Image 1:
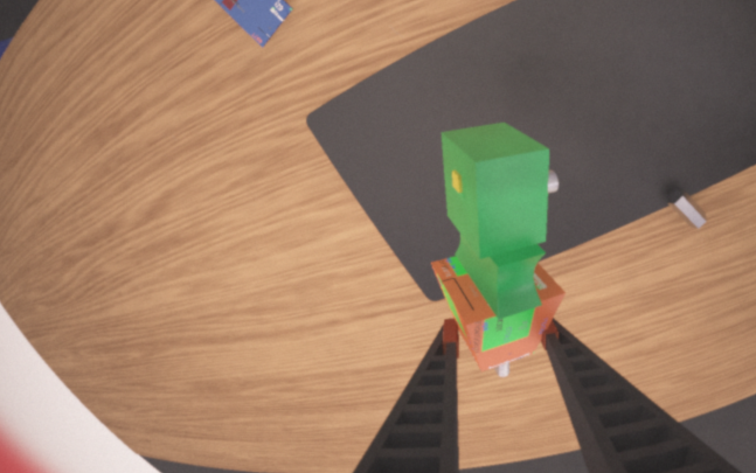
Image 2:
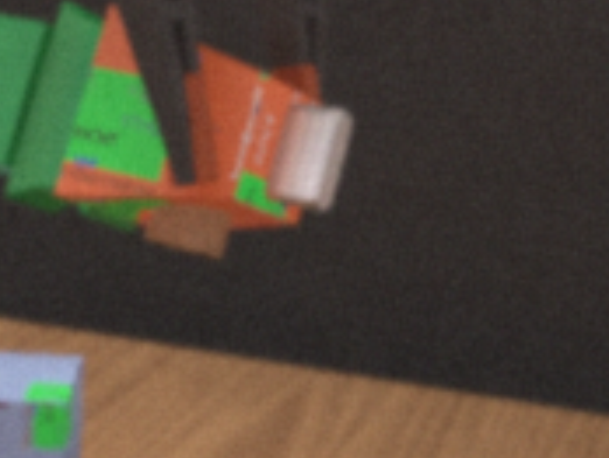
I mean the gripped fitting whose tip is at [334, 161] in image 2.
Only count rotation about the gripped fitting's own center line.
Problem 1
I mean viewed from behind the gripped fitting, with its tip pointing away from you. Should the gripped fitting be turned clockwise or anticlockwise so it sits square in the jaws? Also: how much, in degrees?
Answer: Clockwise, 19°
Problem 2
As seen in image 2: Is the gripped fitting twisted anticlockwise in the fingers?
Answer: No
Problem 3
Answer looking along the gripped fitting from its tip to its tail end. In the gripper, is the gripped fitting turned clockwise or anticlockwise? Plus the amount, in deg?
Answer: Clockwise, 19°
